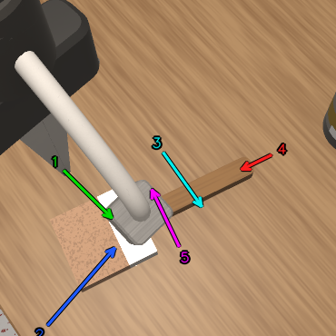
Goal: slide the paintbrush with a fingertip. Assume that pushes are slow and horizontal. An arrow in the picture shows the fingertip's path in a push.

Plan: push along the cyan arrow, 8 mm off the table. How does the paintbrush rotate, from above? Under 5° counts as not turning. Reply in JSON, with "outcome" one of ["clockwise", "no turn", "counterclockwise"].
{"outcome": "clockwise"}
